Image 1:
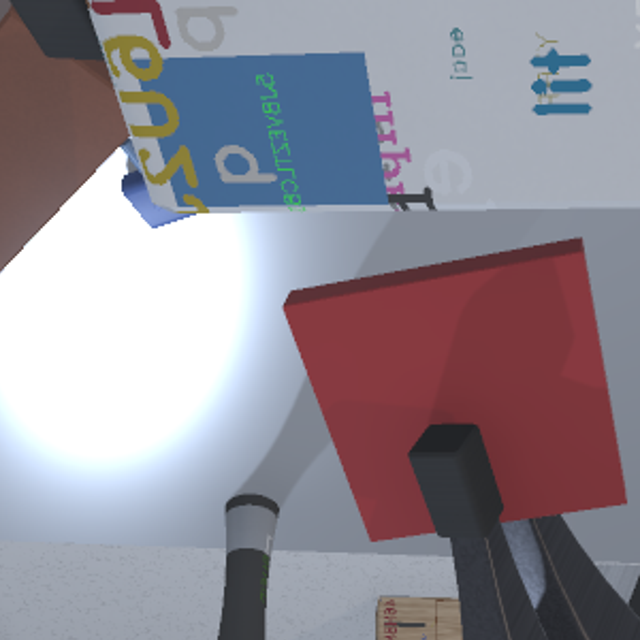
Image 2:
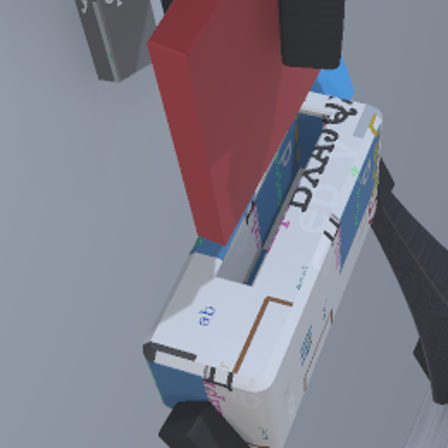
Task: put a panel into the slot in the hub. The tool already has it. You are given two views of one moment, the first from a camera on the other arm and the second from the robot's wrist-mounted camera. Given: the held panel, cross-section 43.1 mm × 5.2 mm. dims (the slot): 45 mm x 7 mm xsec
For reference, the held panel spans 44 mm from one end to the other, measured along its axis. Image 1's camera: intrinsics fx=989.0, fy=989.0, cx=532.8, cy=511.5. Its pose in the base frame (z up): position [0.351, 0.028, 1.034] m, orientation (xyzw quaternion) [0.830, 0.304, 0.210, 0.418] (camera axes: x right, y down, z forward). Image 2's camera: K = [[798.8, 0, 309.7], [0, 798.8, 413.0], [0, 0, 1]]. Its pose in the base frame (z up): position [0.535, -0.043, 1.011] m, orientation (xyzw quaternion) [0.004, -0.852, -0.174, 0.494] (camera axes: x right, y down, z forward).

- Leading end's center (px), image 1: (431, 271)
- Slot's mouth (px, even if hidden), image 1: (397, 170)
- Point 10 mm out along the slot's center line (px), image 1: (408, 240)
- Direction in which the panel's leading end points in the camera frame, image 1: [-0.19, -0.79, -0.59]
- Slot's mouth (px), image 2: (275, 189)
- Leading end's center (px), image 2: (266, 142)
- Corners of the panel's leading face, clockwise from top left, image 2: (303, 46), (329, 55), (225, 247), (197, 235)
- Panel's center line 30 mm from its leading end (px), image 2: (254, 6)
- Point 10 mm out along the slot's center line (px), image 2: (272, 150)
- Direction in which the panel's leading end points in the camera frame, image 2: [0.00, 0.31, 0.95]
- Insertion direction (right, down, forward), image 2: [0.02, 0.46, 0.89]
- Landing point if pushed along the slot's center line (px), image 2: (271, 199)
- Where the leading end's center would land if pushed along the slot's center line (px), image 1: (417, 170)
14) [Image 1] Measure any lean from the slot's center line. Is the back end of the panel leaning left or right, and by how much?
Right, 7°
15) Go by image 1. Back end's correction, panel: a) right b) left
b
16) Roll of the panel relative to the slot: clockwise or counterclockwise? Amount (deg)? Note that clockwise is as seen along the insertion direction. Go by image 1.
Clockwise, 5 deg
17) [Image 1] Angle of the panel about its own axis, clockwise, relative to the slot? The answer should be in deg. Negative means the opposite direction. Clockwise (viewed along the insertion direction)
5
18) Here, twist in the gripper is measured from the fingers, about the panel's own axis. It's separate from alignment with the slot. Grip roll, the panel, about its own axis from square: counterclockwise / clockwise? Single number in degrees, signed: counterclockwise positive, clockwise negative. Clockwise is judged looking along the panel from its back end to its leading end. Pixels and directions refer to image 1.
-19
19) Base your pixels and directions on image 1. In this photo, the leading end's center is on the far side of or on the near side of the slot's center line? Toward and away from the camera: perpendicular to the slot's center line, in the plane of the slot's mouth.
Near side
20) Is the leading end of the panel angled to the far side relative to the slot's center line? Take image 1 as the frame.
Yes
